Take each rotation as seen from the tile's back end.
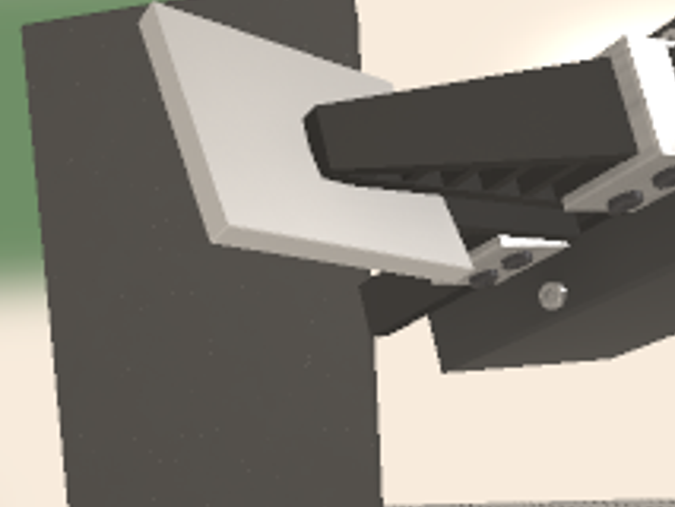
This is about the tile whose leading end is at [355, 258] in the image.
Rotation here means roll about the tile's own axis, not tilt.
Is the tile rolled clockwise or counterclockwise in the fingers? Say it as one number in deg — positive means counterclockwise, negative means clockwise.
9
